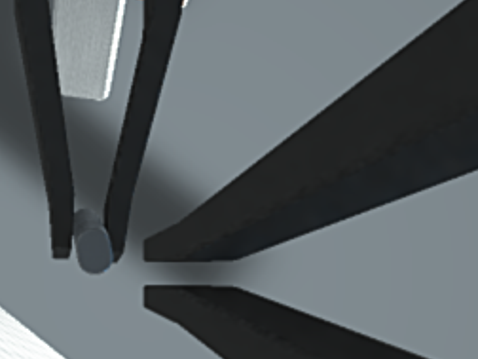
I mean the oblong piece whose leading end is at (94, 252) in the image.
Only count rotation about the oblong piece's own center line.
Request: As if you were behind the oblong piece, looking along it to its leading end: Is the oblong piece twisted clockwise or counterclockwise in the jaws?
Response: Clockwise
